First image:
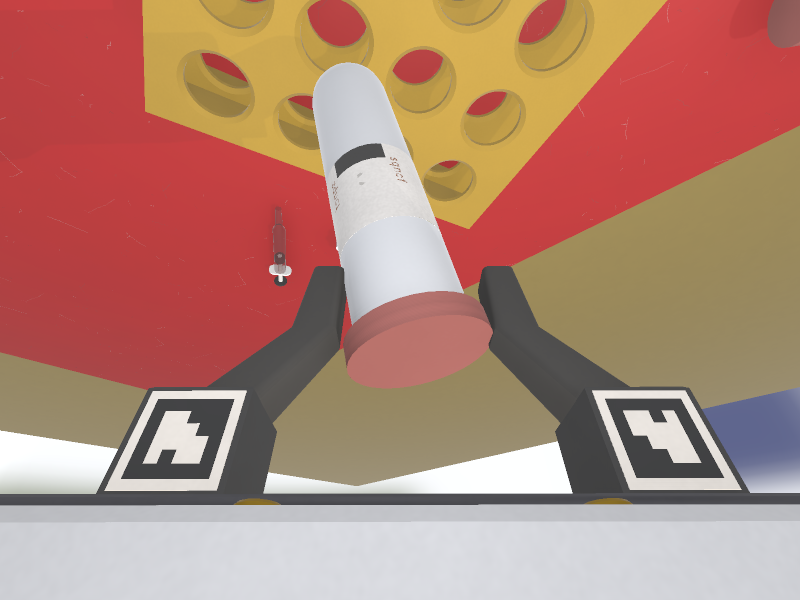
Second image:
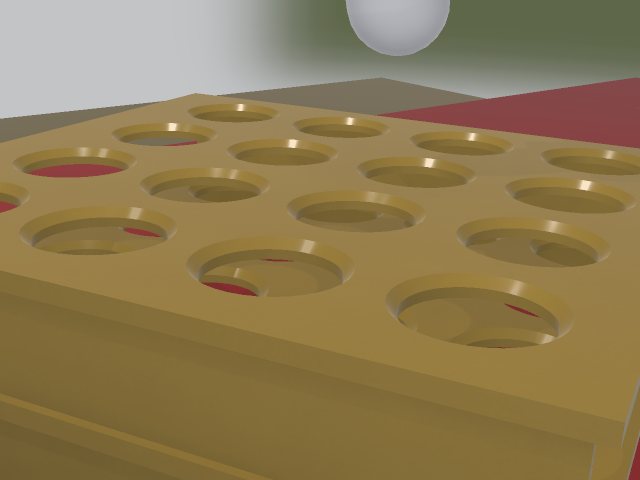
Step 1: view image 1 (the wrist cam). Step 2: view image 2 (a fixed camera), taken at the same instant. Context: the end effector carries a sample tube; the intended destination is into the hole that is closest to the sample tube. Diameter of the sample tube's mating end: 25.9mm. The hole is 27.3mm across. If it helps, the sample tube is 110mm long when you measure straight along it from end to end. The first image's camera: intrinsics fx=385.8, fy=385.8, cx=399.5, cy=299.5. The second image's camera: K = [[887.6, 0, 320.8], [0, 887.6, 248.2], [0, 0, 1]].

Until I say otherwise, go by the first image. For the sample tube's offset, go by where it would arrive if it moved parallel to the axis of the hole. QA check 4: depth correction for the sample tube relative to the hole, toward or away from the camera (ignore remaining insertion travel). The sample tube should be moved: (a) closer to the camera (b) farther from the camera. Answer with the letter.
a
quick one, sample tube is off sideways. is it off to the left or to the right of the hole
to the right
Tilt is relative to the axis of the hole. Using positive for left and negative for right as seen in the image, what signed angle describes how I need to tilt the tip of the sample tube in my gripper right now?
-10°
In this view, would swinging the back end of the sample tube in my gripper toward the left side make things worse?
No
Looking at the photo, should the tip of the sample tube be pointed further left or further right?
It should be pointed further right.
